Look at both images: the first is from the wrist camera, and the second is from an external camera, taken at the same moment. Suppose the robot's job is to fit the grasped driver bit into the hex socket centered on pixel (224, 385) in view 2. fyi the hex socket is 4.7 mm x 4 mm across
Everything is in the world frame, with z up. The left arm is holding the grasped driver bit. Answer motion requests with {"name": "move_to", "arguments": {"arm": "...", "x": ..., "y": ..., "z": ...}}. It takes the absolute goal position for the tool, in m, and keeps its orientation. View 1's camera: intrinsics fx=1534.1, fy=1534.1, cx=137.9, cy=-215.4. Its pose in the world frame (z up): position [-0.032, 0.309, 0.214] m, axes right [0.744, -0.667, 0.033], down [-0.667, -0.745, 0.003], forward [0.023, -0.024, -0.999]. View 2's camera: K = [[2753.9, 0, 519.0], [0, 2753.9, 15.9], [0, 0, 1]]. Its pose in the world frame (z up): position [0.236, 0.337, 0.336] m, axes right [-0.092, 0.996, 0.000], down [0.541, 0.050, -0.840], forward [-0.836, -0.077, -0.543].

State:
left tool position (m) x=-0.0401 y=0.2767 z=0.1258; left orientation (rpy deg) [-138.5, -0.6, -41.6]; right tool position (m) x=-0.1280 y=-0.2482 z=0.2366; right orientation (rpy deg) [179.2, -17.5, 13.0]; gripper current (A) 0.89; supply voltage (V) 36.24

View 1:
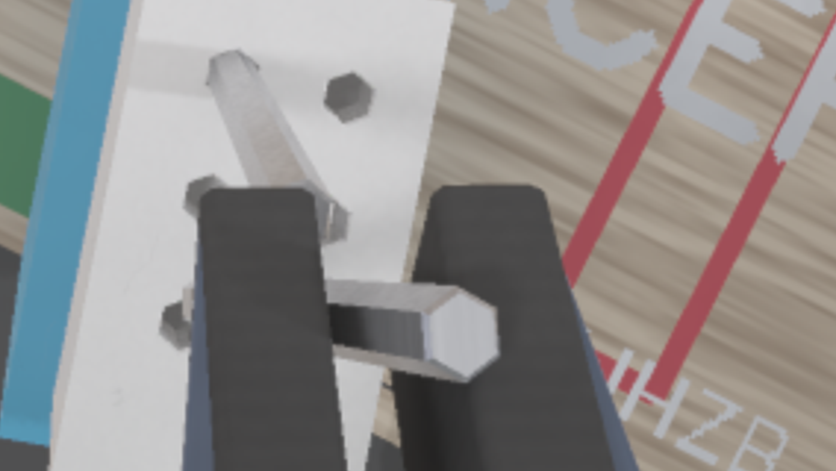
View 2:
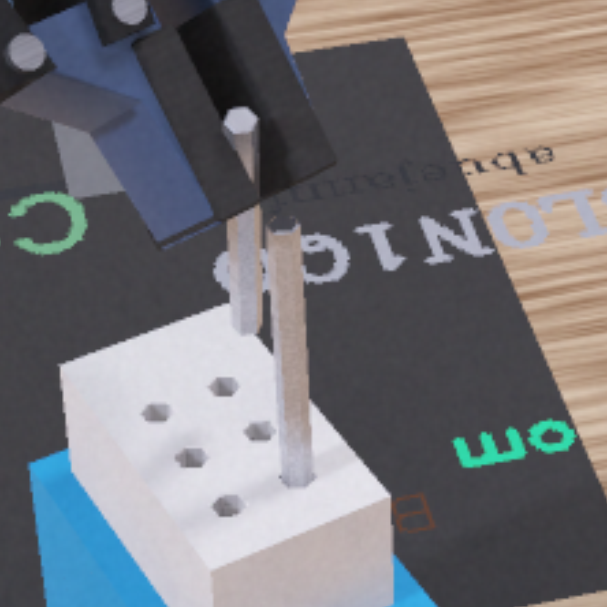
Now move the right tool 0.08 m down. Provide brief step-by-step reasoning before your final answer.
Now at x=-0.1280 y=-0.2482 z=0.2366
Move by x=0.0000 y=0.0000 z=-0.0800
x: -0.1280 + 0.0000 = -0.1280
y: -0.2482 + 0.0000 = -0.2482
z: 0.2366 - 0.0800 = 0.1566
So: {"name": "move_to", "arguments": {"arm": "right", "x": -0.1280, "y": -0.2482, "z": 0.1566}}
